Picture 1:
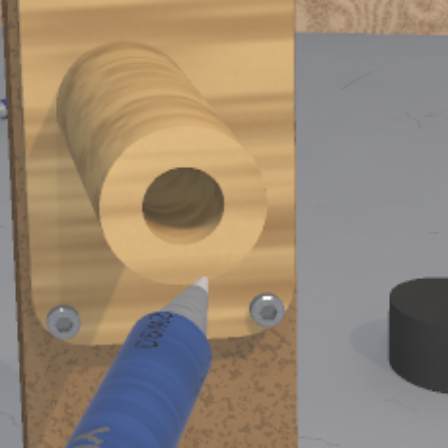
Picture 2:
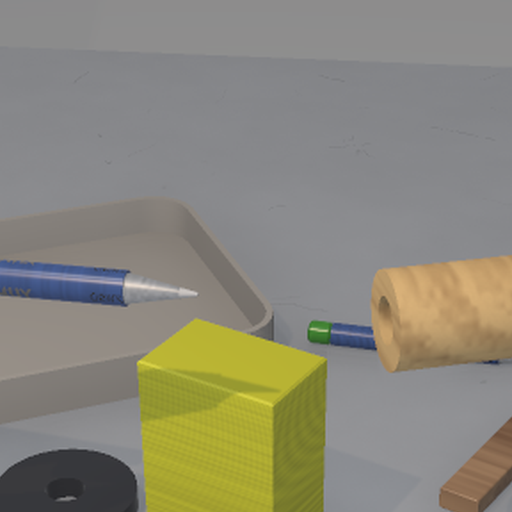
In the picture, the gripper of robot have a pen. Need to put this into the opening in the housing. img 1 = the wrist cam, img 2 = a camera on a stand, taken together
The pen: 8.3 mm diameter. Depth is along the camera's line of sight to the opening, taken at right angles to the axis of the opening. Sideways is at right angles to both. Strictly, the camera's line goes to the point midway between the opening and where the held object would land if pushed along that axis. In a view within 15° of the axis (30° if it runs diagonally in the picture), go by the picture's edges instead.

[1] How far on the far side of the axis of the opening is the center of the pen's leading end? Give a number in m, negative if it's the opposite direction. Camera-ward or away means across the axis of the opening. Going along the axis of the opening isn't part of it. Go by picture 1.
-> -0.0106
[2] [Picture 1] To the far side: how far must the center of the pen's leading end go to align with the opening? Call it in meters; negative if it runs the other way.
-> +0.0106
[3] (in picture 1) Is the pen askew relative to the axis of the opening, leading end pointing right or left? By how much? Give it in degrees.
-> 23 deg right
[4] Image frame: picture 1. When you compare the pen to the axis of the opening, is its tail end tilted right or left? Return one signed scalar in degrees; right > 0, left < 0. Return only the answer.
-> -23
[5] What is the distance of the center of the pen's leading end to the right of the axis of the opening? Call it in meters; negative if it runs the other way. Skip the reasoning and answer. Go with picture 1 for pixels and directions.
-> -0.0023
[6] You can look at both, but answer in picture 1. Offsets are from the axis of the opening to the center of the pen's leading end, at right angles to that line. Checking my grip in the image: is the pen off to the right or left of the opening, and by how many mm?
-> Left, 2.3 mm
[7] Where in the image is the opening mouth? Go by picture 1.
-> (183, 206)
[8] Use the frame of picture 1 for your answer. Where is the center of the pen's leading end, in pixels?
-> (204, 279)
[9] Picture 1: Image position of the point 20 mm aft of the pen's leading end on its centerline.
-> (161, 367)
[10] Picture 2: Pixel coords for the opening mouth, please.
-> (385, 321)
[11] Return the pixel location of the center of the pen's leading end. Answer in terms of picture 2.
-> (198, 294)
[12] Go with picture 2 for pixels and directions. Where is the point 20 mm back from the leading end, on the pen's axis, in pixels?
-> (113, 287)
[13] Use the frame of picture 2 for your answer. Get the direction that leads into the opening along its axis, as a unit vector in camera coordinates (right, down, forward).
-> [0.97, -0.14, 0.19]
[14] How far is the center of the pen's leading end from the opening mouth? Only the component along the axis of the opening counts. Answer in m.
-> 0.0426 m
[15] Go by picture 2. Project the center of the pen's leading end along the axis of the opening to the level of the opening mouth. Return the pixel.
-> (378, 275)
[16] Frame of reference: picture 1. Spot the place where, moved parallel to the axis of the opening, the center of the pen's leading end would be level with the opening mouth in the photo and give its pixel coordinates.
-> (133, 152)
